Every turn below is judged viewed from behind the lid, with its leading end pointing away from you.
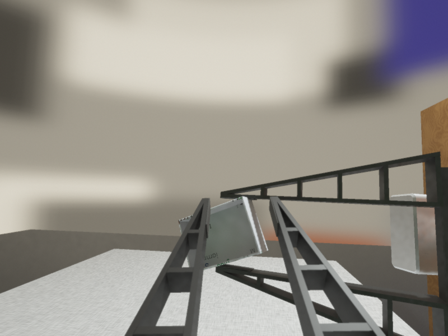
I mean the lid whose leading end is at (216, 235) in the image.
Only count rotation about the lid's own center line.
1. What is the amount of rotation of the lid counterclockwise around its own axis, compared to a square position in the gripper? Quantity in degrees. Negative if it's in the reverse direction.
-22
